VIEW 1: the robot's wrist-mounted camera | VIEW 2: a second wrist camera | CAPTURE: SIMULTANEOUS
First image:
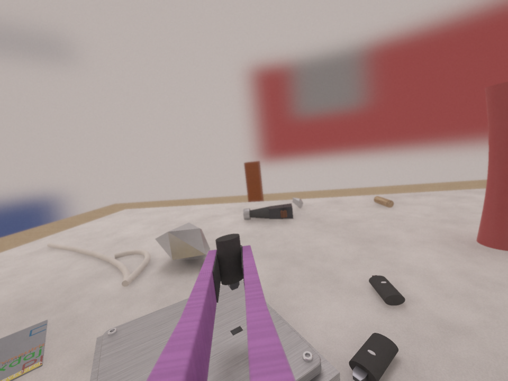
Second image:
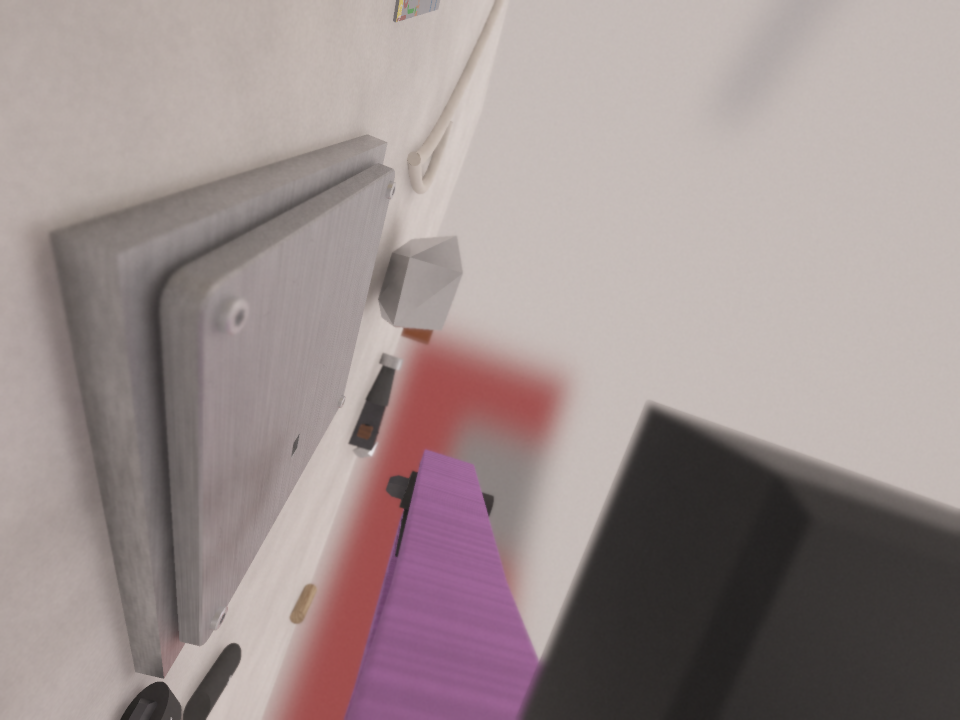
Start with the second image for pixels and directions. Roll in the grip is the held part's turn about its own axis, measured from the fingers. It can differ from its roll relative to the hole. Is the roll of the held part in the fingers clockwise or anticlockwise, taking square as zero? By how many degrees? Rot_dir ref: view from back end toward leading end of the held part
Anticlockwise, 25 degrees

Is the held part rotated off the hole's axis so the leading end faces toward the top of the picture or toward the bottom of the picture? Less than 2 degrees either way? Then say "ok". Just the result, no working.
ok

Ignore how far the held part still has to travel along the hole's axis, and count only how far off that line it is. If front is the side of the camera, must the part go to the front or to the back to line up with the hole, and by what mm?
To the back, 1.1 mm.
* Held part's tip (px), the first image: [234, 288]
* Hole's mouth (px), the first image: [236, 330]
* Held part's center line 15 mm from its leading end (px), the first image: [230, 263]
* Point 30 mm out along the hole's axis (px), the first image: [230, 282]
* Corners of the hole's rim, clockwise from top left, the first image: [230, 330], [240, 325], [243, 330], [233, 335]
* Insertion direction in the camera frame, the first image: [0.10, 0.98, 0.15]
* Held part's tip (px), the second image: [387, 483]
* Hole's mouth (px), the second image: [295, 445]
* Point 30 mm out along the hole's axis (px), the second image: [398, 477]
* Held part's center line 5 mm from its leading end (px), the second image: [404, 488]
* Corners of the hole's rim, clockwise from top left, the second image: [300, 432], [297, 448], [291, 458], [293, 442]
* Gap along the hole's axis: 27.5 mm
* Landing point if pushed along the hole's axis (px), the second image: [291, 454]
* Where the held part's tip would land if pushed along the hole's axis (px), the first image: [239, 332]

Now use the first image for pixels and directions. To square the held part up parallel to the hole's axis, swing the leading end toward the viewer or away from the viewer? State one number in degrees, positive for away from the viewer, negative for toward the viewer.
0

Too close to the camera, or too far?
Too close.
